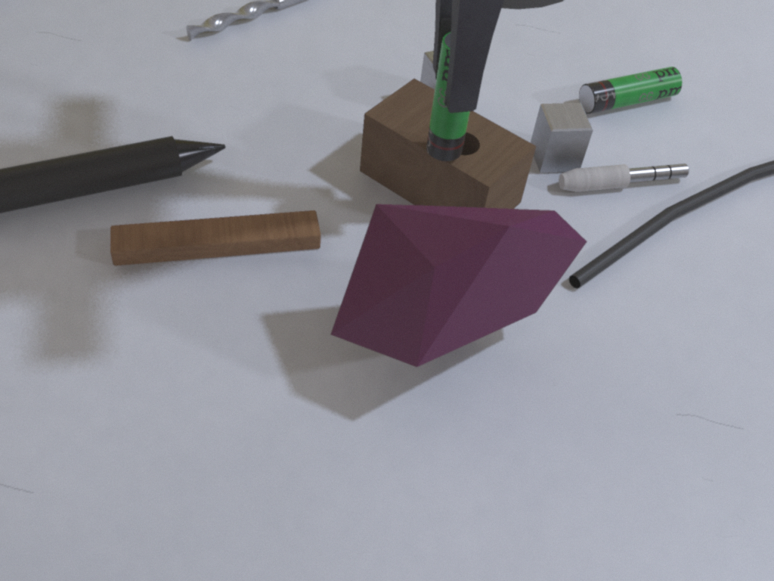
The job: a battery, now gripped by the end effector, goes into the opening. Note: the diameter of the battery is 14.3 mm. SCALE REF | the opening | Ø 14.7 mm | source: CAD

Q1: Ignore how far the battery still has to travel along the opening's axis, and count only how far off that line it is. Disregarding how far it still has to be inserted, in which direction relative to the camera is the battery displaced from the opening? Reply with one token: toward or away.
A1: toward
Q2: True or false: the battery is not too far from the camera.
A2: True
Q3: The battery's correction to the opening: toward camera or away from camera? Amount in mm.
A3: Away from camera, 8 mm.
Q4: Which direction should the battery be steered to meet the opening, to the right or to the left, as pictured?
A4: It should be steered to the right.
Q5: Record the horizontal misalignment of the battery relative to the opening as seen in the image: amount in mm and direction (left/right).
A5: 7 mm left
